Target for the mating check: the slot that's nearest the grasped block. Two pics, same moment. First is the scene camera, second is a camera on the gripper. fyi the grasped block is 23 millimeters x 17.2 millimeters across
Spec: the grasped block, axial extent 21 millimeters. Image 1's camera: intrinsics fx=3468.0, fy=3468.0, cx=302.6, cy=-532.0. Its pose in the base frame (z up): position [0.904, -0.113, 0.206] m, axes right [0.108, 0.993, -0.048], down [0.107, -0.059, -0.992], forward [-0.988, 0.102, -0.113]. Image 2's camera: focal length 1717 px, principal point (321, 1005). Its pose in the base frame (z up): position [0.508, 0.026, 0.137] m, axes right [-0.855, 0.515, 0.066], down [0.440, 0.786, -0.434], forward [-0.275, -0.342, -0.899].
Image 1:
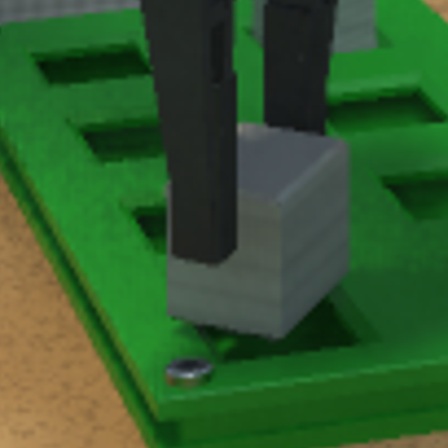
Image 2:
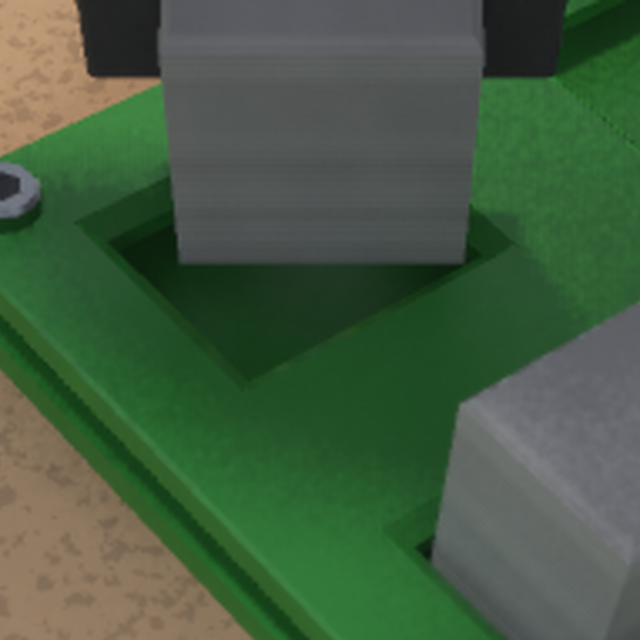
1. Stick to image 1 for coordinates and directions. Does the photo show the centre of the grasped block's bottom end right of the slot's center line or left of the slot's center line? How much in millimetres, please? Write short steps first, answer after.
Lower end at (259, 299), slot at (276, 317)
Gap along the axis ≈ 1.5 mm
Pushed straight in, it lands at (259, 309)
Its miss has a component of 16.2 px left
Scale that way ≈ 7.2 px/mm
Offset = 16.2 / 7.2 = 2.2 mm
Answer: 2.2 mm left
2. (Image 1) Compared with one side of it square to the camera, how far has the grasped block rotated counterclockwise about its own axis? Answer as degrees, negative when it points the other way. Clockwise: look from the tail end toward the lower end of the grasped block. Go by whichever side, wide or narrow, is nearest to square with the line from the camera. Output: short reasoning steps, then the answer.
Across its lower end, its midline runs from (209, 289) to (309, 309)
Square to the camera, that would run from (204, 299) to (314, 299)
So it's rolled about 25° clockwise
Answer: -25
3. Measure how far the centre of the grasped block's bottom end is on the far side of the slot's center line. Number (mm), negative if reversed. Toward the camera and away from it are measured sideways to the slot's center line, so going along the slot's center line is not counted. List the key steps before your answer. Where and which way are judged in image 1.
Image 1: lower end at (259, 299), slot at (276, 317)
Image 2: lower end at (321, 190), slot at (297, 233)
Let g be the gap along the axis, d the offset away from image 1's camera, and s the offset to the right in image 1
s ≈ -2.2 mm
In image 1 it looks 2.5 mm out along the axis: 0.94 g + 0.34 d = 2.5
In image 2 it looks 1.8 mm across the axis (right is positive): 0.88 d + 0.48 s = 1.8
Solving: g = 1.5 mm, d = 3.2 mm
Answer: 3.2
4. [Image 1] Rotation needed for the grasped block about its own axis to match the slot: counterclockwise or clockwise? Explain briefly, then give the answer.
Across its lower end, its midline runs from (209, 289) to (309, 309)
Matched to the slot, that would run from (205, 305) to (312, 293)
So it's rolled about 39° clockwise
Answer: counterclockwise
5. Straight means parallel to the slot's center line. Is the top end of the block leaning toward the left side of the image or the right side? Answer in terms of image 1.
Right side
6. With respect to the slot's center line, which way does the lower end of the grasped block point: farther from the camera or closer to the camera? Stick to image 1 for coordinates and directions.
farther
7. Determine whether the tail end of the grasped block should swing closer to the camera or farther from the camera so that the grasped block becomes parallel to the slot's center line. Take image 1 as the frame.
farther
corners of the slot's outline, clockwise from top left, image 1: (189, 296), (321, 278), (366, 338), (228, 357)
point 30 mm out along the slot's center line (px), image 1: (265, 106)
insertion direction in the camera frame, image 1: [0.05, 0.99, 0.11]
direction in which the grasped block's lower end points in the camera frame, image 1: [0.00, 0.98, 0.21]
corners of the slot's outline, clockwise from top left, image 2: (106, 226), (341, 111), (485, 241), (249, 367)
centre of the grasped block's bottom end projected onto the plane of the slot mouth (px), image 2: (320, 205)
